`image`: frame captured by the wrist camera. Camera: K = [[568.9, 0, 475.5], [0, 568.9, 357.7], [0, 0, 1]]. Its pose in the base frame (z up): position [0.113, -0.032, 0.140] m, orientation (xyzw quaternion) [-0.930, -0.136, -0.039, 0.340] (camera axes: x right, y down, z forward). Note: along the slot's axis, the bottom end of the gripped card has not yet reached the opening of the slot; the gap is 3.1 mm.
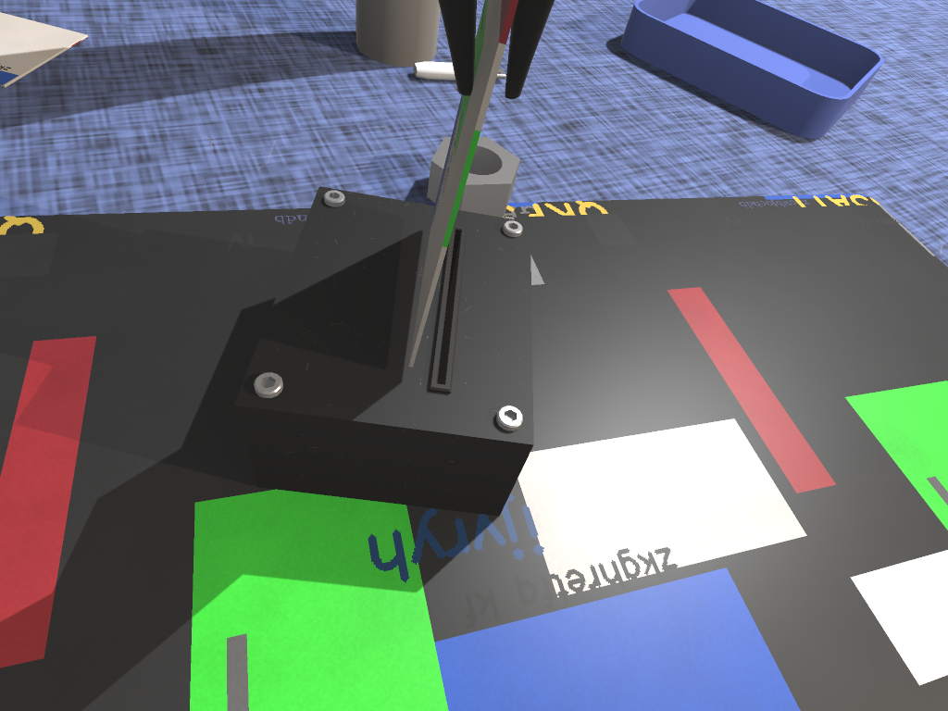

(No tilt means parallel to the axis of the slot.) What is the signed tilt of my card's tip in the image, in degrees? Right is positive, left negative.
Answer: -5°

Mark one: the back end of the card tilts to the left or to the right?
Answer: right

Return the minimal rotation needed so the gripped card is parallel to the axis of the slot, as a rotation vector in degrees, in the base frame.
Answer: [-1, -5, 0]

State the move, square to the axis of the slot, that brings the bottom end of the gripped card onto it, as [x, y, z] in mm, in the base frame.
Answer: [7.3, 0.1, 0.0]

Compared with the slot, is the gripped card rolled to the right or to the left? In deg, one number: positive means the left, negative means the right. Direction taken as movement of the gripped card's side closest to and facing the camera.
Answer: 0

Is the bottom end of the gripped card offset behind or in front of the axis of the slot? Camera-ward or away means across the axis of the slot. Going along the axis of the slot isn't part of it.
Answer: behind

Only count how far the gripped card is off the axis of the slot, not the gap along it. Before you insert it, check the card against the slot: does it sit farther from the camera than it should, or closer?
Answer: Farther

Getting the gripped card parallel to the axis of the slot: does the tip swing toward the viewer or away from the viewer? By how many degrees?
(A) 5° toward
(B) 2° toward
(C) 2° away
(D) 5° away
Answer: B

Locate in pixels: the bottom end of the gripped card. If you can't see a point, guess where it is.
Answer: (424, 280)

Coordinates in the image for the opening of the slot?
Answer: (450, 296)

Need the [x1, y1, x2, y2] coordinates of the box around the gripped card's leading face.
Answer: [409, 213, 435, 362]

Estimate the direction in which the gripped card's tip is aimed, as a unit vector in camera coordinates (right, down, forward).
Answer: [-0.25, 0.58, 0.78]

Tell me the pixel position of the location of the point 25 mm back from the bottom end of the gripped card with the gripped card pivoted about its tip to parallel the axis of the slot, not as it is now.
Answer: (435, 195)

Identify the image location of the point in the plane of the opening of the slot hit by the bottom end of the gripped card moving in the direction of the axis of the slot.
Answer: (422, 289)
